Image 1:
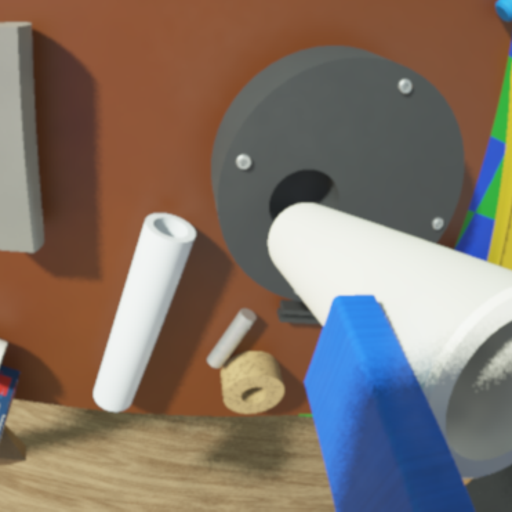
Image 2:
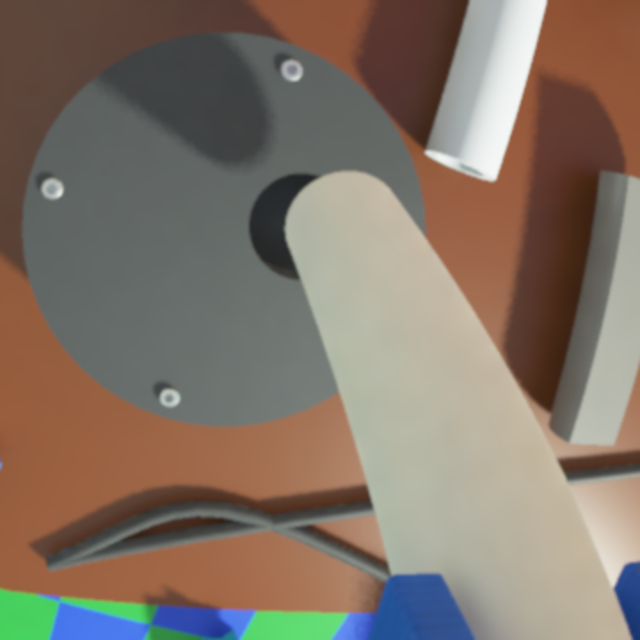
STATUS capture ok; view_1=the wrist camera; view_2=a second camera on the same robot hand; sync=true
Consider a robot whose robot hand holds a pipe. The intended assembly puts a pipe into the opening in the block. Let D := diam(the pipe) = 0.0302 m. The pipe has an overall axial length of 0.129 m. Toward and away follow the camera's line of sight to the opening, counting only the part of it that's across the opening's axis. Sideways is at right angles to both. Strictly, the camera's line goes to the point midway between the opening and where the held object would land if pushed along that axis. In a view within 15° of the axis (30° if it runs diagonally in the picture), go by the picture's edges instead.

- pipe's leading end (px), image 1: (306, 241)
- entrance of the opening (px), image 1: (304, 203)
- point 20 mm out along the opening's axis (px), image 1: (317, 226)
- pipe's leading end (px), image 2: (343, 225)
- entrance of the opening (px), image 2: (303, 227)
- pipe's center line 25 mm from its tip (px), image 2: (373, 280)
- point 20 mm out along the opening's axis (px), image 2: (317, 236)
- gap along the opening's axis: 25 mm
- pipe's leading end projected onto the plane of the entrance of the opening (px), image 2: (322, 214)
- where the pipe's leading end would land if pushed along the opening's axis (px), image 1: (291, 211)
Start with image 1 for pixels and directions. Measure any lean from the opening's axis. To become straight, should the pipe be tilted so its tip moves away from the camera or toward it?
It should be tilted so its tip moves toward the camera.
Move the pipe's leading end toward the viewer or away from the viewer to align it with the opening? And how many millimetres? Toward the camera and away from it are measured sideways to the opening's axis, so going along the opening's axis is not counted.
0 mm
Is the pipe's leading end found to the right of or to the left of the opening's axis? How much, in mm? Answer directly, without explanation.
7 mm left
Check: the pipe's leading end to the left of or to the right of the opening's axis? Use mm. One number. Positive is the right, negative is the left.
-7
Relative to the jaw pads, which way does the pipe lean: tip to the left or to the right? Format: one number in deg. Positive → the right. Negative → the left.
+4
